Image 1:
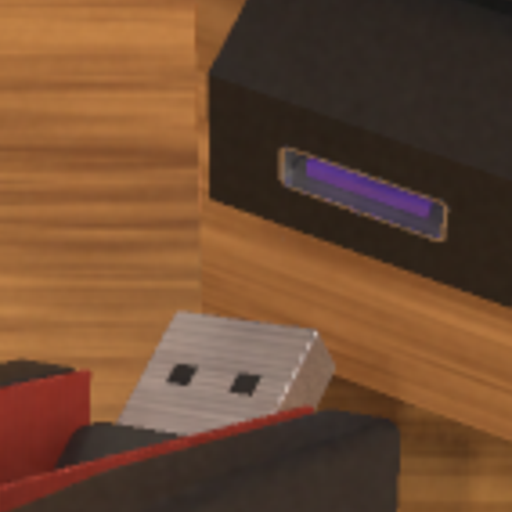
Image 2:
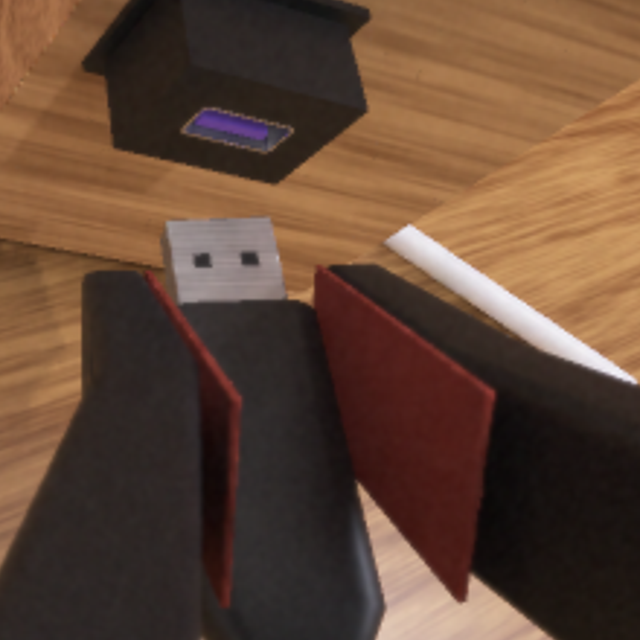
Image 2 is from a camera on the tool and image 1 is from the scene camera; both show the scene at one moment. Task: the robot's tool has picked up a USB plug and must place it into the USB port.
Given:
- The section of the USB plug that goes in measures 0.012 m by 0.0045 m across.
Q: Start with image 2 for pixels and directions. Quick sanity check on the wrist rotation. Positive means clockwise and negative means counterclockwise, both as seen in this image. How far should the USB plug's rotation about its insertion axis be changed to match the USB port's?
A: 23°
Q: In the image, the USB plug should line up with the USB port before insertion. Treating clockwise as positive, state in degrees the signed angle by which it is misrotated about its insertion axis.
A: -23°
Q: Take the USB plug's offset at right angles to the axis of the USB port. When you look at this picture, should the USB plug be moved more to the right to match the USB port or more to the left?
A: right
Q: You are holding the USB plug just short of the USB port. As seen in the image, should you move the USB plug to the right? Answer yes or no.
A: Yes
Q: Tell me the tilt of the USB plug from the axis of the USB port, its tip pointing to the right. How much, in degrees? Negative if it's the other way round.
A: -1
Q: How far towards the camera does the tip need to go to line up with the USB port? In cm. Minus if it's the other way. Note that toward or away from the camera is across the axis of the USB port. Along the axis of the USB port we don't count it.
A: +0.1
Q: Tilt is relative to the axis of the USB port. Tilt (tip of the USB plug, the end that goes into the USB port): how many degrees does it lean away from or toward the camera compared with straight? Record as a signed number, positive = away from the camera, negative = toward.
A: 3°
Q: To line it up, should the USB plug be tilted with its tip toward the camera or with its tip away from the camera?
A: Tilt it 3° with its tip toward the camera.
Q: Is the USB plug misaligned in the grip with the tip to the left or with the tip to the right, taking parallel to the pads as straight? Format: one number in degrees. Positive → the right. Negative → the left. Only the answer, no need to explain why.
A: 0
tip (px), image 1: (256, 337)
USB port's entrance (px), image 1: (362, 193)
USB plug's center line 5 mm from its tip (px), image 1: (228, 391)
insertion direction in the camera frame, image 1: [0.43, -0.79, 0.44]
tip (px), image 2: (213, 228)
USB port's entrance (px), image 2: (237, 130)
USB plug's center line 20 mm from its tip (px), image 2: (243, 385)
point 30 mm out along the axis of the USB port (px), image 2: (278, 361)
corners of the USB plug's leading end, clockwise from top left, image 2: (165, 219), (270, 215), (261, 236), (159, 240)
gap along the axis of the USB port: 1.2 cm
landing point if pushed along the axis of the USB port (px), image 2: (200, 140)
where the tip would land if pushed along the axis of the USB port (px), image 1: (322, 203)
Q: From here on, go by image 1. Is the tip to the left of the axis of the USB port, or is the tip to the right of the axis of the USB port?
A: left
